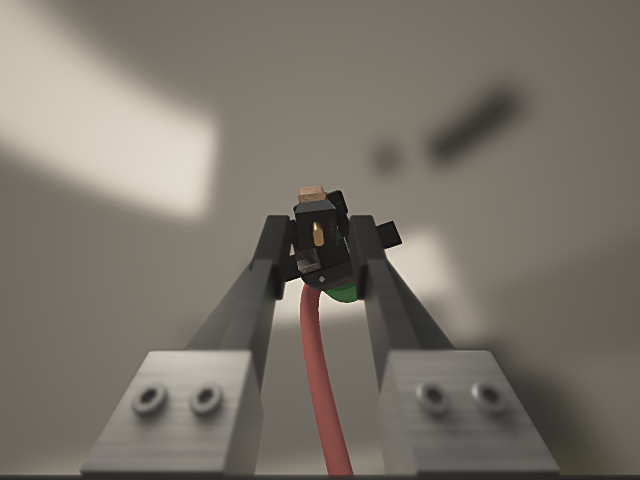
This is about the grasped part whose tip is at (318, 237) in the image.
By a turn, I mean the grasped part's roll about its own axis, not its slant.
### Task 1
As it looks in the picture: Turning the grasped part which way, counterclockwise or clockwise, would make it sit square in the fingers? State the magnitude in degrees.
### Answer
Counterclockwise, 14°

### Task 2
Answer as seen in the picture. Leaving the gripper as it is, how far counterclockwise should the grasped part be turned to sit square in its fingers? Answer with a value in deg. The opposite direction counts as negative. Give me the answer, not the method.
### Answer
14
